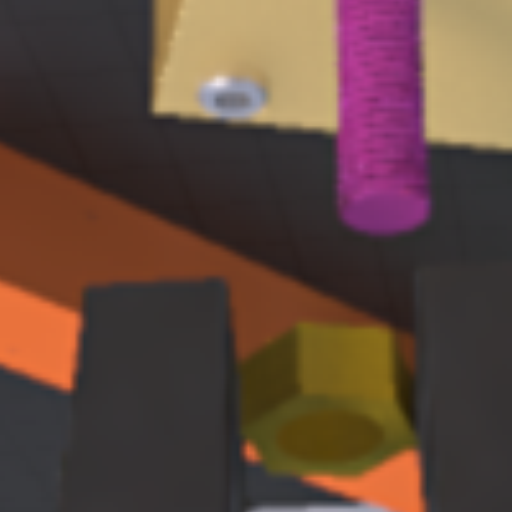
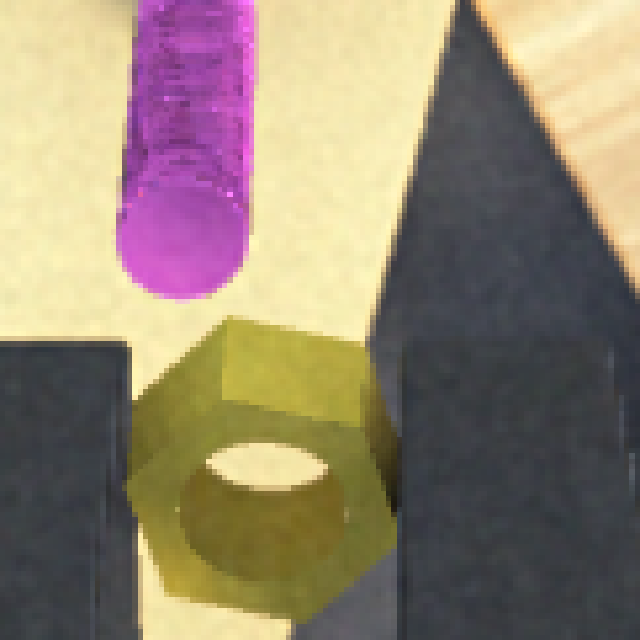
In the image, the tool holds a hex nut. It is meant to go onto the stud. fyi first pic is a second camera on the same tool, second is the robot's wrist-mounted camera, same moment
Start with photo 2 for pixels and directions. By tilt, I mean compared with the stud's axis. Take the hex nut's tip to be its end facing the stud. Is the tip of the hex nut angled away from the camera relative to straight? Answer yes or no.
no
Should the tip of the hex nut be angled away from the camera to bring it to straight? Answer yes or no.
yes
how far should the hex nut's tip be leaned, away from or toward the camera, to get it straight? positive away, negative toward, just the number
+7°
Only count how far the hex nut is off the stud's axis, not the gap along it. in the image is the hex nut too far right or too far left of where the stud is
too far right
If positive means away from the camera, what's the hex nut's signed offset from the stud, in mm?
+1.2 mm
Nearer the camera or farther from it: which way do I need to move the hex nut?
Nearer the camera.
